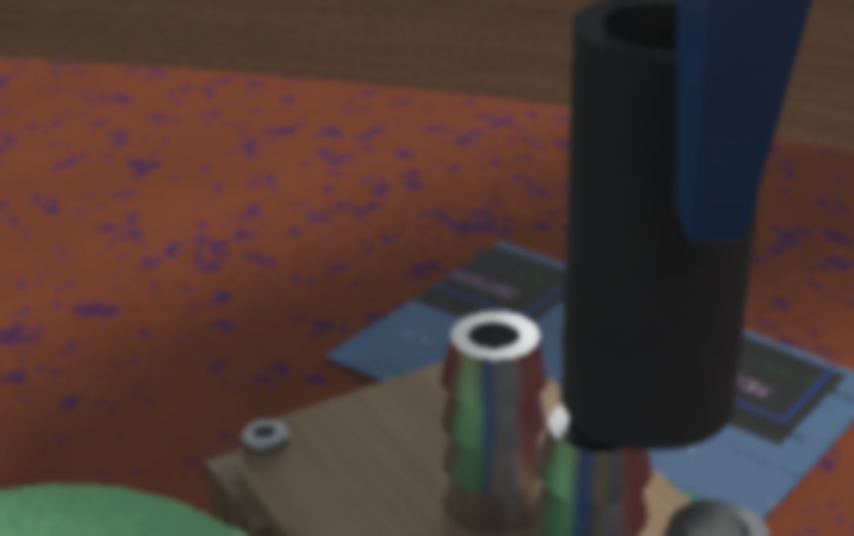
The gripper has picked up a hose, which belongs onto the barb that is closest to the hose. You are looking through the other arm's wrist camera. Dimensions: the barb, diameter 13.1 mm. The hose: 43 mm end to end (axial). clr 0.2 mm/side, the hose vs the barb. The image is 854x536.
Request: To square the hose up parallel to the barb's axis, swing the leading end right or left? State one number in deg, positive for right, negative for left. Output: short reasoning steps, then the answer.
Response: Leading end at [647, 400]
30 mm back along its center line: [666, 147]
If it were straight, that would be at [666, 147]
The difference has a component of 0.0 px left
At about 10.34 px/mm, that's 0.0 / 10.34 = 0.0 mm
Its back end leans asin(0.0 / 30) = 0° that way
So: 0
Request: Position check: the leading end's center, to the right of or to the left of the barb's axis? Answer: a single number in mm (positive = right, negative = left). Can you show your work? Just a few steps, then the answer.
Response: Leading end at [647, 400], barb at [596, 424]
Gap along the axis ≈ 2.5 mm
Pushed straight on, it lands at [645, 419]
Its miss has a component of 48.4 px right
Scale that way ≈ 9.18 px/mm
Offset = 48.4 / 9.18 = 5.3 mm
So: 5.3
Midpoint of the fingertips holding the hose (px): [679, 166]
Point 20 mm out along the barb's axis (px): [605, 262]
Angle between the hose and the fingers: 0°
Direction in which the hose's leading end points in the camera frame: [0.00, 0.73, 0.68]
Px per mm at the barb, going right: 9.2
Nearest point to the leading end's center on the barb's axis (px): [597, 405]
